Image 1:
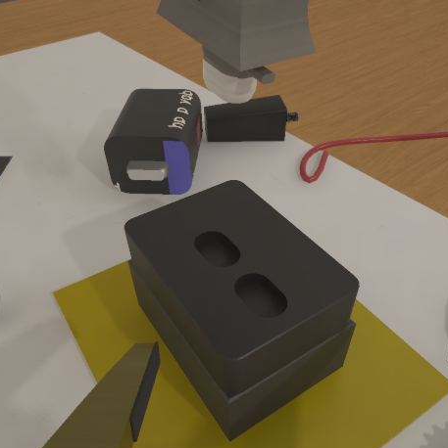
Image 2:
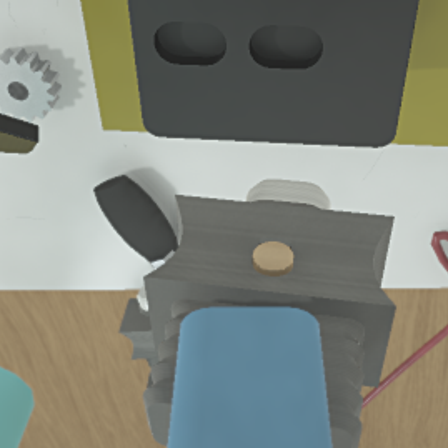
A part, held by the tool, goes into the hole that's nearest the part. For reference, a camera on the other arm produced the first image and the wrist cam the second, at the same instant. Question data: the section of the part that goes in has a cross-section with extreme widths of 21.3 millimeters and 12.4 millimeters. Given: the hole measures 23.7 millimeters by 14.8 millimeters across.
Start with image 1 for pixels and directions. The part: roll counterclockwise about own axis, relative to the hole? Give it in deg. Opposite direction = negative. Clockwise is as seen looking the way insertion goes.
0
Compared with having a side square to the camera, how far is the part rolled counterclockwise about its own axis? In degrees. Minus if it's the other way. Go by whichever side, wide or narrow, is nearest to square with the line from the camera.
35
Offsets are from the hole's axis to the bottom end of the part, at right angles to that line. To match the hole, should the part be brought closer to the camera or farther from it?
Closer
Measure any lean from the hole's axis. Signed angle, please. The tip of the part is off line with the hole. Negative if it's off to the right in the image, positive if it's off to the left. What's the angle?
3°
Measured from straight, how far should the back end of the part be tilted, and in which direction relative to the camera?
3°, away from the camera
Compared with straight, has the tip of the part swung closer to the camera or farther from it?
farther
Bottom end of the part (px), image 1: (228, 90)
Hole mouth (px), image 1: (216, 248)
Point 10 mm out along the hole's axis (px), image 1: (216, 230)
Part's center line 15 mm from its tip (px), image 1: (230, 43)
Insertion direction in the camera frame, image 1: [0.01, 0.71, 0.70]
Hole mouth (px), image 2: (285, 47)
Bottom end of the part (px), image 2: (289, 196)
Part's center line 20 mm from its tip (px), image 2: (279, 253)
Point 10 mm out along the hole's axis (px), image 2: (284, 62)
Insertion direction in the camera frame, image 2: [0.09, -0.63, 0.77]
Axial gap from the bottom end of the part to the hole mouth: 64 mm
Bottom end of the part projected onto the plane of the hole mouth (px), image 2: (297, 75)
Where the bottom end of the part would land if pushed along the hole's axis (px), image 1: (230, 234)
